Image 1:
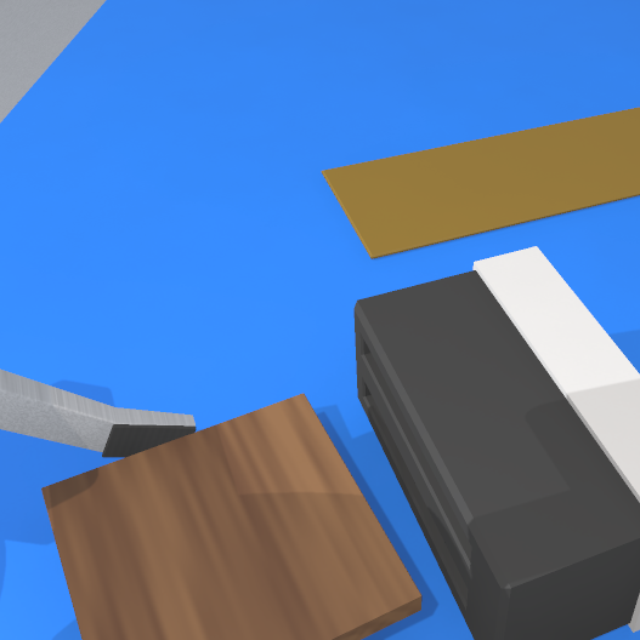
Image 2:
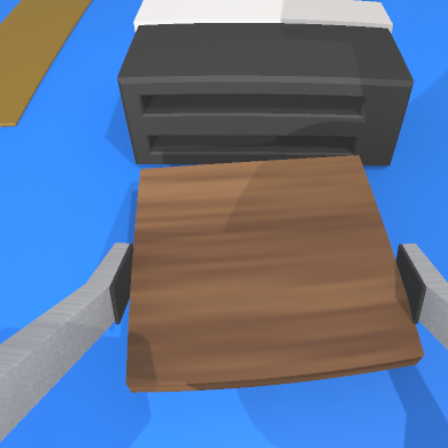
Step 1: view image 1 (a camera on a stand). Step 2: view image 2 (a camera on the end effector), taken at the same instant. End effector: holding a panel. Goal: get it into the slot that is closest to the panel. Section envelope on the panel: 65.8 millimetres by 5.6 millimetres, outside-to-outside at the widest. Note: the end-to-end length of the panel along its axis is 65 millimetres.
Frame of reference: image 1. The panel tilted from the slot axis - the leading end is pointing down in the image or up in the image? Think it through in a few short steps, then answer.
Leading end at (357, 491)
50 mm back along its center line: (146, 580)
If it were straight, that would be at (141, 562)
The difference has a component of 18.1 px down in the image
At about 4.68 px/mm, that's 18.1 / 4.68 = 3.9 mm
Its tail end leans asin(3.9 / 50) = 4° that way, so its leading end points up in the image
Answer: Up
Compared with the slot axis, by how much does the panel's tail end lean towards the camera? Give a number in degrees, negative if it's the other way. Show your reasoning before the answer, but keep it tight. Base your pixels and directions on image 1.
If it were straight, the panel would be seen about 80° from end-on
It's seen about 77° from end-on
Its tail end leans 80 - 77 = 3° closer to the camera, so its leading end points farther from the camera
Answer: 3
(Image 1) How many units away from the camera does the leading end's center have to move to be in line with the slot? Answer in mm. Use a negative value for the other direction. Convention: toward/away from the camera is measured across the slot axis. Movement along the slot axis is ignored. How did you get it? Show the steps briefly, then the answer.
Image 1: leading end at (357, 491), slot at (409, 482)
Image 2: leading end at (251, 167), slot at (251, 144)
Let g be the gap along the axis, d the offset away from image 1's camera, and s the offset downward in image 1
s ≈ -1.7 mm
In image 1 it looks 12.3 mm out along the axis: 0.97 g + 0.23 d = 12.3
In image 2 it looks -0.2 mm across the axis (right is positive): -0.59 d + 0.81 s = -0.2
Solving: g = 13.2 mm, d = -2.0 mm
Answer: 2.0
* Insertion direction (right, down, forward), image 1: [0.91, -0.23, 0.34]
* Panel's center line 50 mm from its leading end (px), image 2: (271, 320)
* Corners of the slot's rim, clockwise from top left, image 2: (147, 136), (356, 138), (352, 154), (150, 152)
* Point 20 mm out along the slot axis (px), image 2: (252, 191)
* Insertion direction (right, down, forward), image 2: [0.02, -0.73, 0.68]
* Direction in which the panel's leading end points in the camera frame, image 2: [-0.08, -0.73, 0.68]
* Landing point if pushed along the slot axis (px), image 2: (251, 138)
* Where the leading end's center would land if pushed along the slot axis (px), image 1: (408, 474)
